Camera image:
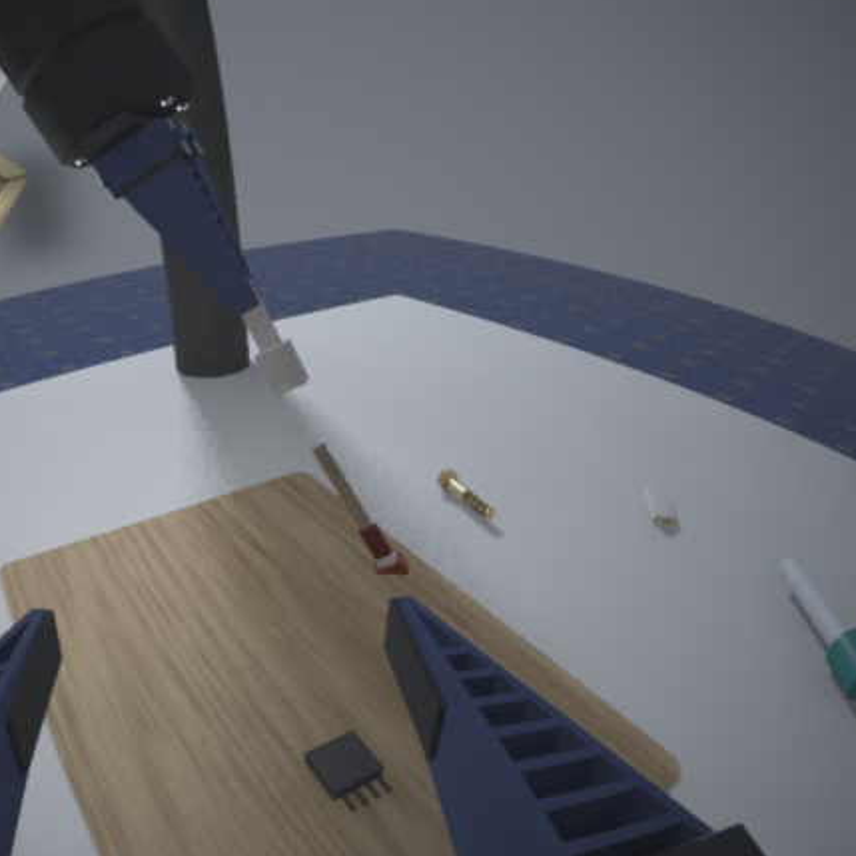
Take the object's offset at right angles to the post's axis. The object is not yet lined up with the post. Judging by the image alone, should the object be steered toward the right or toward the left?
Toward the left
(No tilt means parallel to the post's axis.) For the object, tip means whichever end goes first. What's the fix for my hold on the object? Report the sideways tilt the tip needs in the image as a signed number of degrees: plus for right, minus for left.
5.2°
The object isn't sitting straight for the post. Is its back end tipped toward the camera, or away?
Away
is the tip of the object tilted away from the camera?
no
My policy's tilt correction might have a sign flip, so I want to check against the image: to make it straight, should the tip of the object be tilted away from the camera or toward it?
The tip should be tilted away from the camera.
